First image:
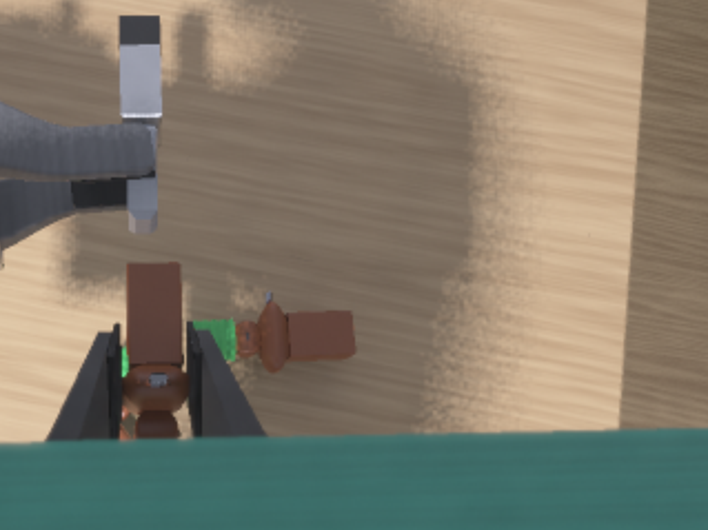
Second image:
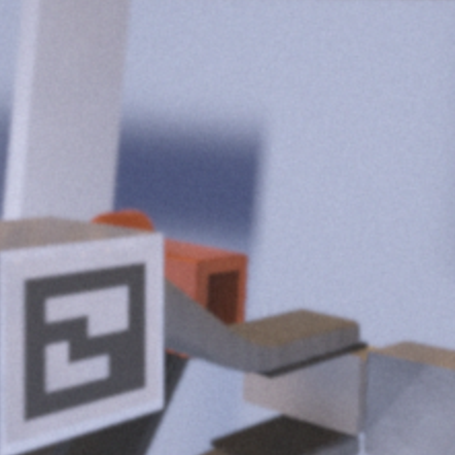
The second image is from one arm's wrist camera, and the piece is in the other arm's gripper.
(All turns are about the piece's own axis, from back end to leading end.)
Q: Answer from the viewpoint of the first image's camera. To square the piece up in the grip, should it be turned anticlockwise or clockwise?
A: Anticlockwise
